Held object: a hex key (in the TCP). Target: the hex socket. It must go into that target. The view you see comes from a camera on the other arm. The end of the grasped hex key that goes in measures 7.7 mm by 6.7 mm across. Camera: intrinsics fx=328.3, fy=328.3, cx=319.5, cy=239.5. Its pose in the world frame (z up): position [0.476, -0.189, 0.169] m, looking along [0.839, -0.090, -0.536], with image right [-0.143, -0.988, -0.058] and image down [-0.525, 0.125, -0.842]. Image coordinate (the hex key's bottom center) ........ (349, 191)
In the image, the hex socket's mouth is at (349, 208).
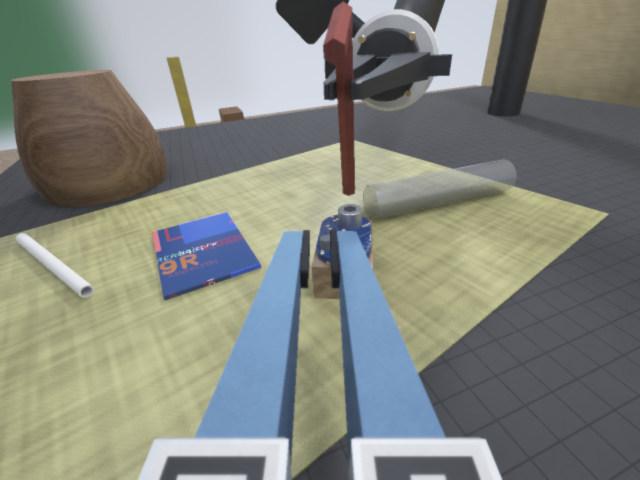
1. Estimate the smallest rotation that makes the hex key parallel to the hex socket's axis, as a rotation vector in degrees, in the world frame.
[5, 17, 0]
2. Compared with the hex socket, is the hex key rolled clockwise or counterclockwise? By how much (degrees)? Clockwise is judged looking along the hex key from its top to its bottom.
Can't tell exactly from this view: somewhere between 12 deg clockwise and 21 deg counterclockwise. A closer look or another angle would help.
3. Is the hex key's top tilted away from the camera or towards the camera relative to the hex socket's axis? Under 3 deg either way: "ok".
towards
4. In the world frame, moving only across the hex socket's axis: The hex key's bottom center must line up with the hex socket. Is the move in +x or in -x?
+x
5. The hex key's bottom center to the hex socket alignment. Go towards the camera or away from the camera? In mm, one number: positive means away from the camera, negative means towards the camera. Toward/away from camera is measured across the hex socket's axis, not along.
4
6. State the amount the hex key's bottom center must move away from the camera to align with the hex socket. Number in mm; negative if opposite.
4
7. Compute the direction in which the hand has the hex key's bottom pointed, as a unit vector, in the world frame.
[0.30, -0.09, -0.95]
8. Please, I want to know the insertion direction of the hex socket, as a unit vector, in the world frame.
[0.00, 0.00, -1.00]
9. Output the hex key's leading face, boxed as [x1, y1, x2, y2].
[343, 188, 354, 195]
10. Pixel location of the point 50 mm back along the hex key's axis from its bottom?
(345, 106)
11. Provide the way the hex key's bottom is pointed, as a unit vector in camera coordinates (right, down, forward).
[0.10, 0.63, 0.77]
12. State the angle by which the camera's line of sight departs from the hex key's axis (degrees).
48 deg
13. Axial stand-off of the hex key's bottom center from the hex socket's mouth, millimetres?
13 mm
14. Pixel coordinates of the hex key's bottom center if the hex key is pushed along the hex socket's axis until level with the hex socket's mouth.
(349, 212)
